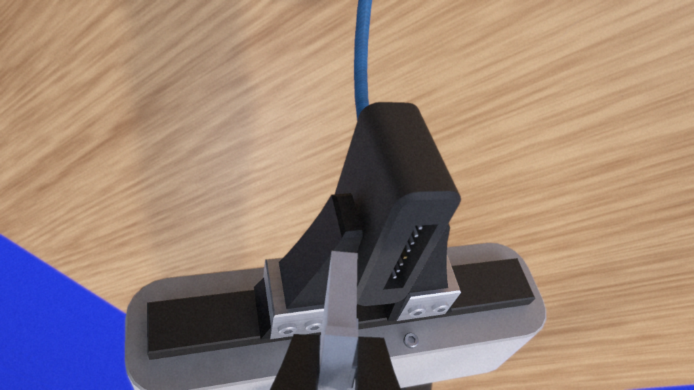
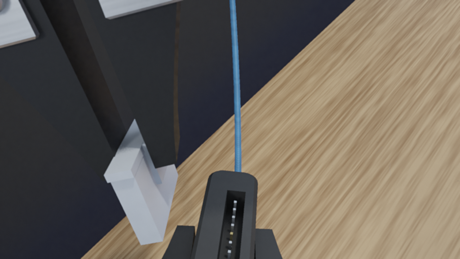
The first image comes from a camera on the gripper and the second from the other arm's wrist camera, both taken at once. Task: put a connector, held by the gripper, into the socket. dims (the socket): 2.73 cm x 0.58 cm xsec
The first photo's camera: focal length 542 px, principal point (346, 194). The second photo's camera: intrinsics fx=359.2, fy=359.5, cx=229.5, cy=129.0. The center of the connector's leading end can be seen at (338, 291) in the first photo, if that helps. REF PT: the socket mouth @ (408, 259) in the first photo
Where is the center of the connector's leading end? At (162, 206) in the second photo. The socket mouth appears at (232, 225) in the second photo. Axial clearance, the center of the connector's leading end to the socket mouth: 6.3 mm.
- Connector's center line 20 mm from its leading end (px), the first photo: (334, 369)
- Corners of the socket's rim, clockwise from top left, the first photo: (415, 225), (438, 224), (403, 287), (382, 289)
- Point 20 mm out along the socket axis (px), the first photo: (435, 332)
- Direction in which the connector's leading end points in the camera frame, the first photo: [0.03, -0.66, 0.75]
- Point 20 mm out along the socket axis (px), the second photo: (236, 173)
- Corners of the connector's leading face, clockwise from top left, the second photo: (161, 179), (178, 175), (163, 242), (141, 245)
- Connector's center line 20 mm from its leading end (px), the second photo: (136, 145)
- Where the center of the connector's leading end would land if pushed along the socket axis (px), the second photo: (163, 222)
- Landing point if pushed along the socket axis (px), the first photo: (332, 268)
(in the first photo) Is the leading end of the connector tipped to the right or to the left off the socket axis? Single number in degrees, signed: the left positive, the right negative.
-13
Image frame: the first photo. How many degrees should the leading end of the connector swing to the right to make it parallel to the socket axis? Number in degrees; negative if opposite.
-13
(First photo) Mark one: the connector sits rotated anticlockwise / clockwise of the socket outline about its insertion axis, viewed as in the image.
anticlockwise
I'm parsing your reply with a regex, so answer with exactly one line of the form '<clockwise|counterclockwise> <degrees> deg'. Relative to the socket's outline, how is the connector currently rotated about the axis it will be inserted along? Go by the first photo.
counterclockwise 6 deg
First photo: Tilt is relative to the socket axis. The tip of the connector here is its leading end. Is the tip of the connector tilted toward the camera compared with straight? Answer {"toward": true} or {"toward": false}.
{"toward": false}
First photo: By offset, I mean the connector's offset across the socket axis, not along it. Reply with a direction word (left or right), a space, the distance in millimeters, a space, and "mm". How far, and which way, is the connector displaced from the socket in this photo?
left 18.2 mm
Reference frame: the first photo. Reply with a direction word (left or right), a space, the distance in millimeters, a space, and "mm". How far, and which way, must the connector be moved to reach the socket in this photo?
right 18.2 mm
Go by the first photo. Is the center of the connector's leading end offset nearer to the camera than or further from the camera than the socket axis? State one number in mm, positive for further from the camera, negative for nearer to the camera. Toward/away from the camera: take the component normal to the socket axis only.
-6.7
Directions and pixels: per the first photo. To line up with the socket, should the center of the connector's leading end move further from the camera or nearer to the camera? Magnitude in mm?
Further, 6.7 mm
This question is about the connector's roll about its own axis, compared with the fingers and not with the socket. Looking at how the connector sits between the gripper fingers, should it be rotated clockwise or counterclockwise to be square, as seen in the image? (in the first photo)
Counterclockwise
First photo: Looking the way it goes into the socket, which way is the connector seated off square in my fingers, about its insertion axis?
Clockwise
